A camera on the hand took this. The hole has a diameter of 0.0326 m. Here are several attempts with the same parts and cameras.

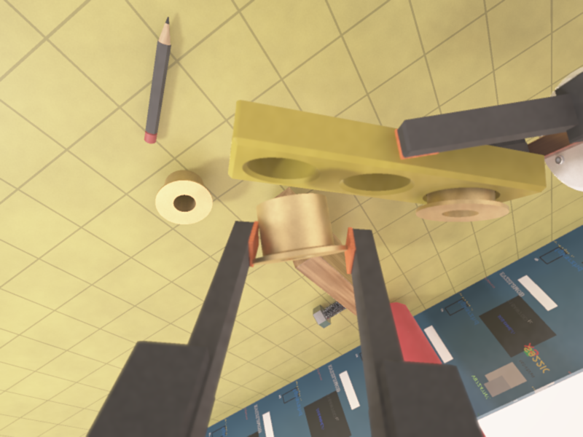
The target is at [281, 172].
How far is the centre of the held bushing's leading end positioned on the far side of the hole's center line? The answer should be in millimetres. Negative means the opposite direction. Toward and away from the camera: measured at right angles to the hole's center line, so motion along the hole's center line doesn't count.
-1.7
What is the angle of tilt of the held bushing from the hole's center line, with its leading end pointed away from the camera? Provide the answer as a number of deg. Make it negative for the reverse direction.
-1.4
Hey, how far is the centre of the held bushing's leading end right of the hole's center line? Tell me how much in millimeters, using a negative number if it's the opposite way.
5.6
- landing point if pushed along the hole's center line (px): [293, 171]

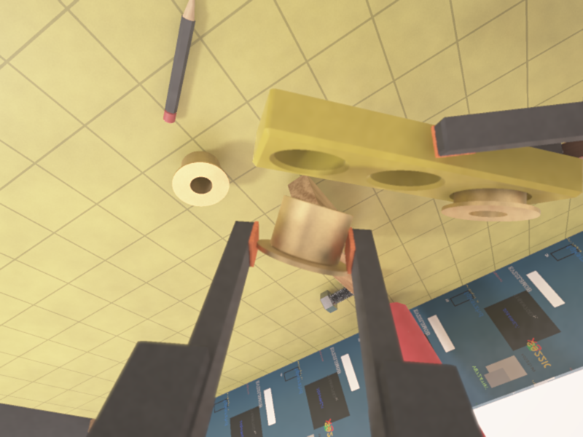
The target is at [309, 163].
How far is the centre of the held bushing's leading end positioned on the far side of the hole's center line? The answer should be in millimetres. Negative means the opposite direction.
-1.0
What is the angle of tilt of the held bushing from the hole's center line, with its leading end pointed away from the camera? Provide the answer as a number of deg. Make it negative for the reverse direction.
-11.4
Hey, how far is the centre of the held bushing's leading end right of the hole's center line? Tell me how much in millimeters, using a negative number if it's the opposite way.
6.4
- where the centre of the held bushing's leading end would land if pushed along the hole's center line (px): [323, 164]

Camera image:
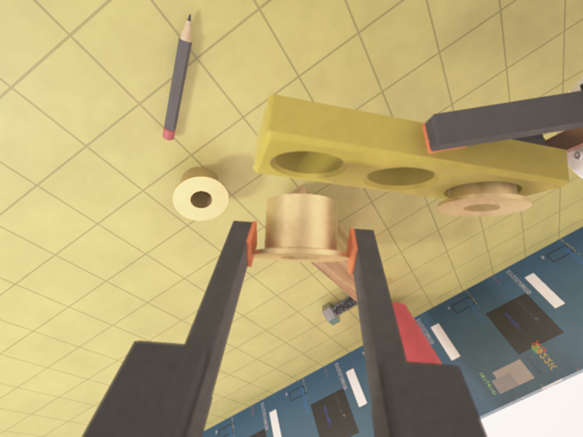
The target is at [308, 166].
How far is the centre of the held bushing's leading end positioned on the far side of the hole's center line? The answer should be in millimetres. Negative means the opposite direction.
-2.7
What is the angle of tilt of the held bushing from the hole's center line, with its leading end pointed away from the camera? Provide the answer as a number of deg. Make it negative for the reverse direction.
0.4
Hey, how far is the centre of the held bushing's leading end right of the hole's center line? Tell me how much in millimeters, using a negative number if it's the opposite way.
-1.8
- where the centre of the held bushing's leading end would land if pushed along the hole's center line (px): [304, 164]

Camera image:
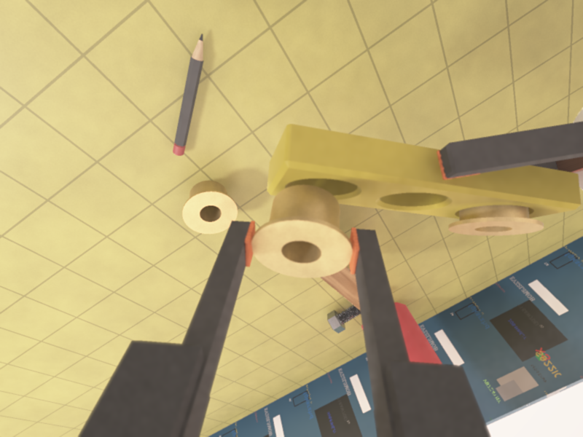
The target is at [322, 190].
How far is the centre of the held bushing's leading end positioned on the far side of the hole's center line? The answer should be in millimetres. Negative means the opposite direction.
0.3
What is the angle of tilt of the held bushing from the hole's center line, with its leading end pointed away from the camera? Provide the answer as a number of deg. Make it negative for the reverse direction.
28.3
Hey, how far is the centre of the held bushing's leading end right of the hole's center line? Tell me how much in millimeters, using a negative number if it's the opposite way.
-7.5
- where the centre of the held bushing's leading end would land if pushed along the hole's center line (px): [307, 189]

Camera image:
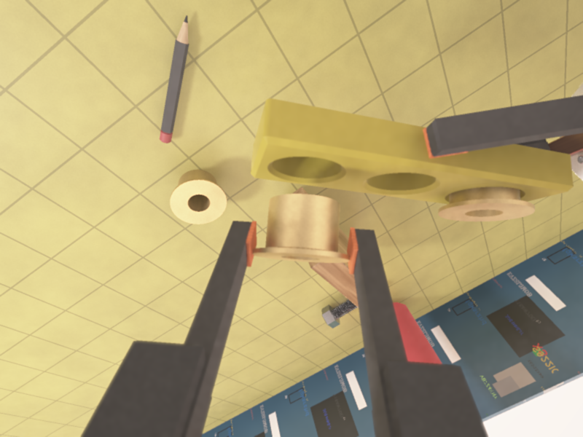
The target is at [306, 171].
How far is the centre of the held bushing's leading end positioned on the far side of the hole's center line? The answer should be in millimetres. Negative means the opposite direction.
0.0
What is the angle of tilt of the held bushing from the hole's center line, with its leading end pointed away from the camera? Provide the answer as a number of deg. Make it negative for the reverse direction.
0.0
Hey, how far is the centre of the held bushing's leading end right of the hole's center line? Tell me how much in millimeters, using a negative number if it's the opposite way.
0.0
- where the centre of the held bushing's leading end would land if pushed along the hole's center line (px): [306, 171]

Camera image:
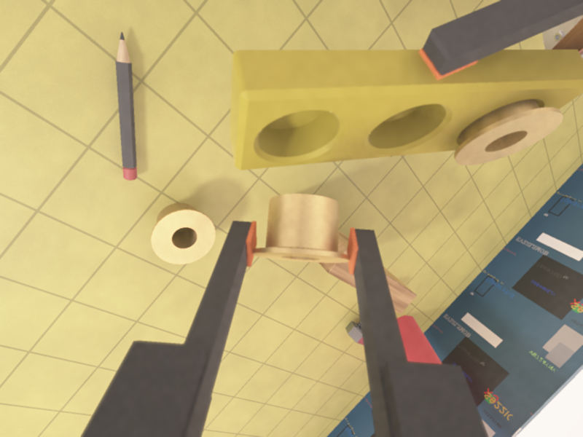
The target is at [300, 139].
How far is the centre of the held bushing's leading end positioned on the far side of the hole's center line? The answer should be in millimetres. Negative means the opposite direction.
27.9
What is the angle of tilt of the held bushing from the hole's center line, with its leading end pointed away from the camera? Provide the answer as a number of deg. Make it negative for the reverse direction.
-5.0
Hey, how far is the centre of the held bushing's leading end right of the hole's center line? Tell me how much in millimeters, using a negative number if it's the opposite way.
-4.3
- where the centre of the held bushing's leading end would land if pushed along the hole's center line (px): [297, 172]

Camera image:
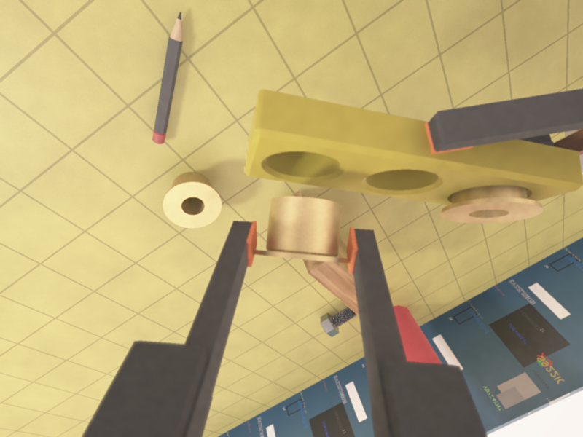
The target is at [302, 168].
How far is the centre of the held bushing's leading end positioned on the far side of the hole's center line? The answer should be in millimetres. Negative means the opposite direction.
6.8
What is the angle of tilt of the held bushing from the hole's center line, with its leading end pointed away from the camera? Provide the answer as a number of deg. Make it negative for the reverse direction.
-6.4
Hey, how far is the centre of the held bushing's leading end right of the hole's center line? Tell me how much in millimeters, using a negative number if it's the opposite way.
2.7
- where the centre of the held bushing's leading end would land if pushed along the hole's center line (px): [308, 174]

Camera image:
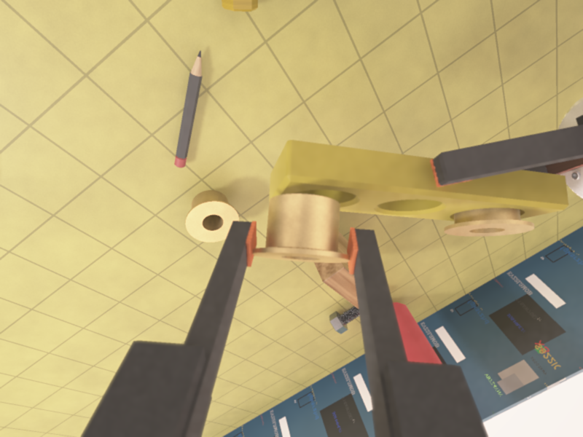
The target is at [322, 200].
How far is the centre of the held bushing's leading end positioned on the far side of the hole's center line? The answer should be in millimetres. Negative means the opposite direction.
-14.9
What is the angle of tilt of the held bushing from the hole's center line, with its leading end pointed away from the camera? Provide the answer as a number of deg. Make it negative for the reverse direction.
-0.1
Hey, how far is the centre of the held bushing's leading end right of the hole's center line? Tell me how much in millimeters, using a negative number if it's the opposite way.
-8.7
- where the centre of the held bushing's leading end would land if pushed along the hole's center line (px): [304, 191]
